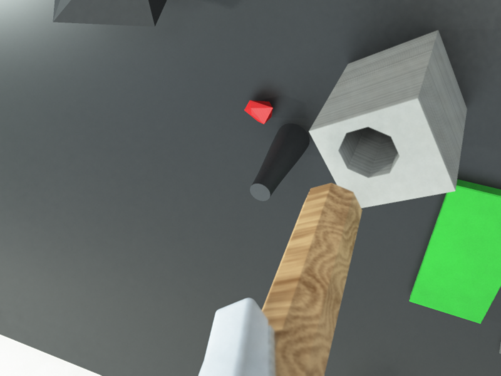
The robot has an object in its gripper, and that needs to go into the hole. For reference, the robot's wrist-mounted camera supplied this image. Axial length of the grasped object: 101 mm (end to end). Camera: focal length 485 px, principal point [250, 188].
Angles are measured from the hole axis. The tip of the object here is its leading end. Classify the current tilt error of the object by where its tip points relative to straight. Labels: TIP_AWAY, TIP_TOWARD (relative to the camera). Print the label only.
TIP_AWAY
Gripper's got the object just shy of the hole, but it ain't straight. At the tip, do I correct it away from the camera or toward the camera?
Toward
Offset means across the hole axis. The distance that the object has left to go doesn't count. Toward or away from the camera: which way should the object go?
Toward the camera
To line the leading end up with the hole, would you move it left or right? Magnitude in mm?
right, 4.7 mm
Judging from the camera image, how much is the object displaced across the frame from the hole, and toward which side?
4.7 mm toward the left
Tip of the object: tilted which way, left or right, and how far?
4° to the left
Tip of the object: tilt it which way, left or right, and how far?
4° to the right
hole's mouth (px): [368, 153]
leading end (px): [332, 207]
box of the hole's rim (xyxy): [339, 127, 398, 177]
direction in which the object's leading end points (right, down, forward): [0.31, -0.56, 0.77]
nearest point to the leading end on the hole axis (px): [348, 205]
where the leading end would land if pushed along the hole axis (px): [353, 156]
